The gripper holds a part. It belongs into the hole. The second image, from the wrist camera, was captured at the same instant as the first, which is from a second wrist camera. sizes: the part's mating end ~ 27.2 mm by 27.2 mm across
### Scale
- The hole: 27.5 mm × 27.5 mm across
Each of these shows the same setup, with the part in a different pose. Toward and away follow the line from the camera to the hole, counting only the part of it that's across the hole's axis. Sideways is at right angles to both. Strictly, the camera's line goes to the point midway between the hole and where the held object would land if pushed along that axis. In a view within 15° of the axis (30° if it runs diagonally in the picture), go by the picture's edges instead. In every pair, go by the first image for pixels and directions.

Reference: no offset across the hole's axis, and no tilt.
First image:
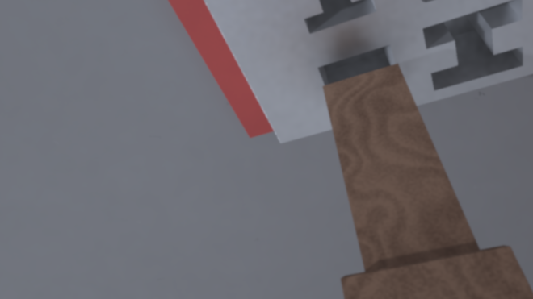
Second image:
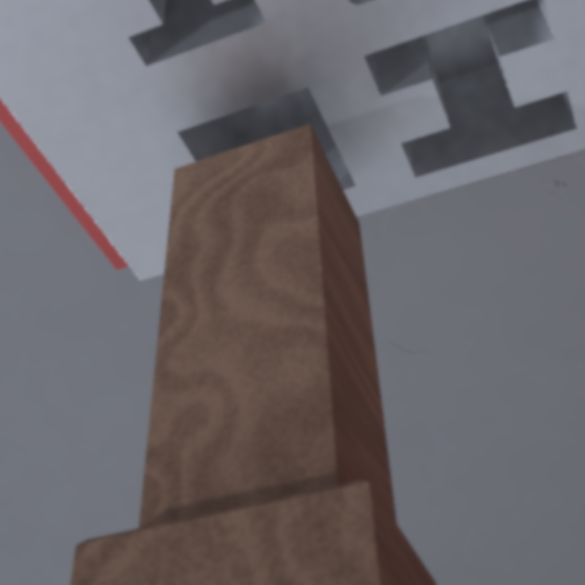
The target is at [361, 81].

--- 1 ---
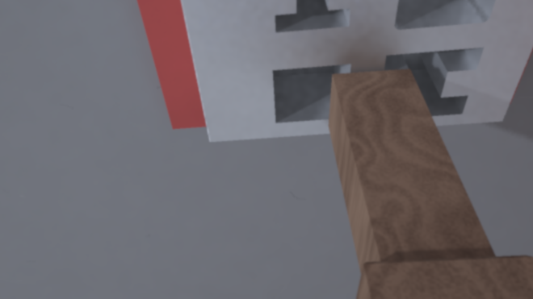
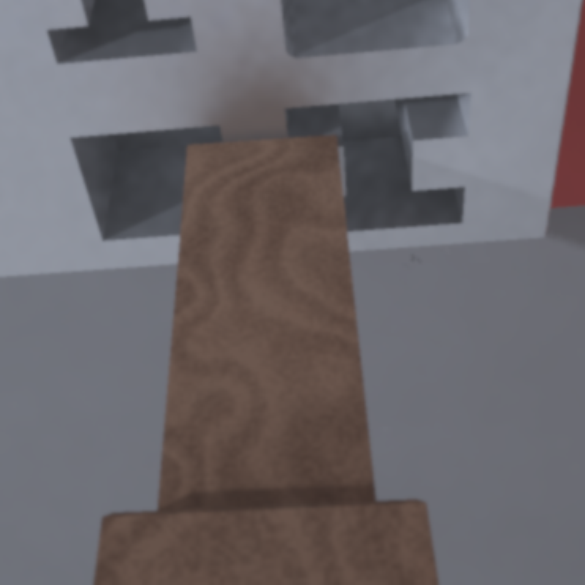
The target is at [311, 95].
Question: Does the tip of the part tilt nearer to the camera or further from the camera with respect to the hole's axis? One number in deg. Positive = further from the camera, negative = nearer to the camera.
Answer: 0

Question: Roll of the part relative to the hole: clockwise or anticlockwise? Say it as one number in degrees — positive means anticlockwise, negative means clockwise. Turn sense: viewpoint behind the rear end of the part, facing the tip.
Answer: -1

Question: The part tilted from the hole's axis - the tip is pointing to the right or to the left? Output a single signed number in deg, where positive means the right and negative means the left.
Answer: 0

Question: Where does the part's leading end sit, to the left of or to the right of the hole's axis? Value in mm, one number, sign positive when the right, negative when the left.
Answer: 19.4

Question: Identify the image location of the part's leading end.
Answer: [366, 99]

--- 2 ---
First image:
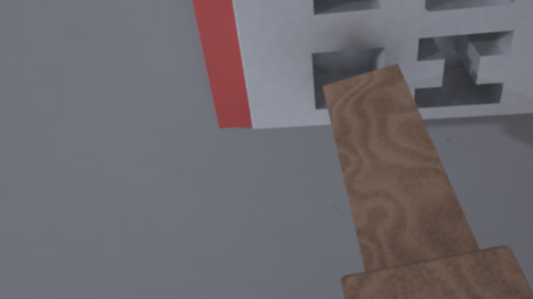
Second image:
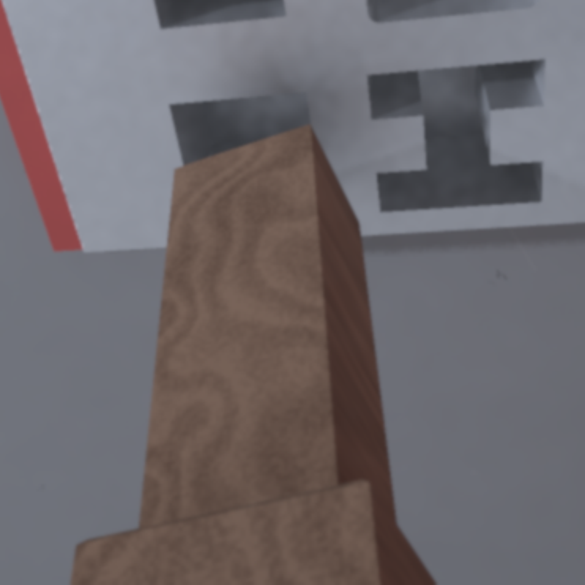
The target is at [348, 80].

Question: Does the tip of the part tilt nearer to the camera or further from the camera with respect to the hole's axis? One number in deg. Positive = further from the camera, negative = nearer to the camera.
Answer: -9

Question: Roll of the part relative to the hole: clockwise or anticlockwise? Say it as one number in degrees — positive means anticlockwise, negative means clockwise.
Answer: 14

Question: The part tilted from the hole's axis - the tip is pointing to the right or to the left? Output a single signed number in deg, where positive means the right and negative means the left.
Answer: -3

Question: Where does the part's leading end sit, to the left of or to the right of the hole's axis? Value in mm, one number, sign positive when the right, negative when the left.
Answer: 5.2

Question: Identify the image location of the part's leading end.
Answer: [367, 100]

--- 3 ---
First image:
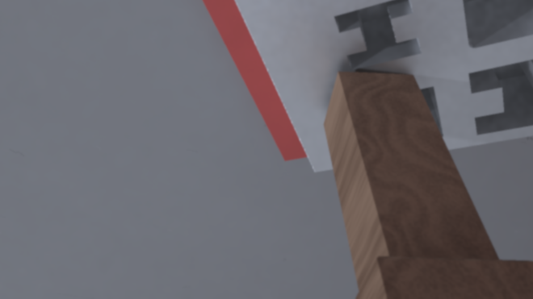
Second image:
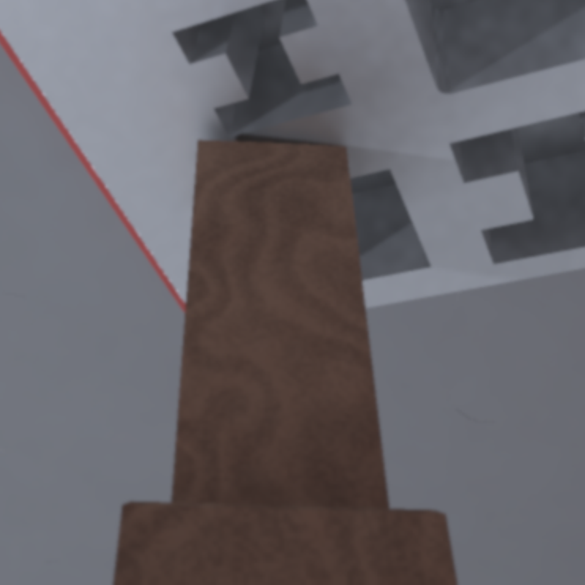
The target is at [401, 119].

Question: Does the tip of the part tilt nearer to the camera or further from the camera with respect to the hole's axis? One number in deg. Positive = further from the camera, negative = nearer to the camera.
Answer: -3

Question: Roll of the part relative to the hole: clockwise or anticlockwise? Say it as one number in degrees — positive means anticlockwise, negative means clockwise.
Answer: -27

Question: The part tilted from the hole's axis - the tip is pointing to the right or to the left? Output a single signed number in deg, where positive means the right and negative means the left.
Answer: -6

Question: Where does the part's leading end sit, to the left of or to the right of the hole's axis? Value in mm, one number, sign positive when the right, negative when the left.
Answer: -11.2

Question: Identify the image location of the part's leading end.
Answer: [366, 100]

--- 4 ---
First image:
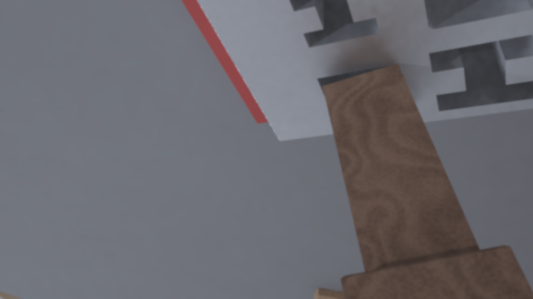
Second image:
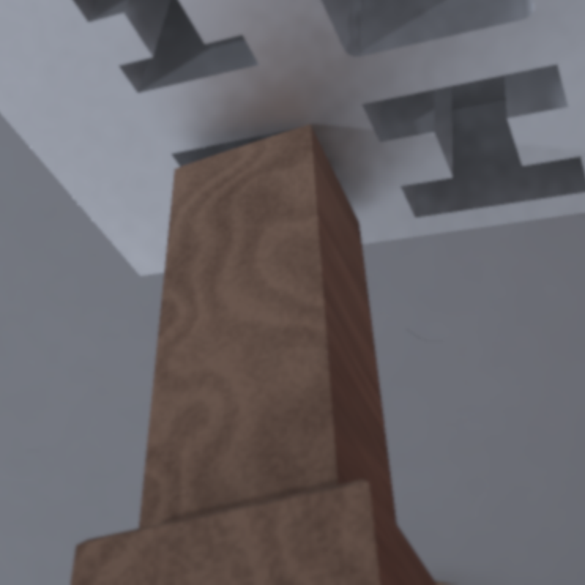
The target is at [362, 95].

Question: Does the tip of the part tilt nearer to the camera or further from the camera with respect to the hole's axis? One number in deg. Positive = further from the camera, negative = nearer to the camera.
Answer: 6

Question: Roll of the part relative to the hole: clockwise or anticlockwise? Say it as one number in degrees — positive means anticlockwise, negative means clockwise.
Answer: 0

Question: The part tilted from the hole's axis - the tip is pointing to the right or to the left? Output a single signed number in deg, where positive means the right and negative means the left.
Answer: -9

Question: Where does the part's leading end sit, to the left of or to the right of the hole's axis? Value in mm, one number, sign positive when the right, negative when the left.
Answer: 1.9

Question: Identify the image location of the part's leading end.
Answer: [367, 100]
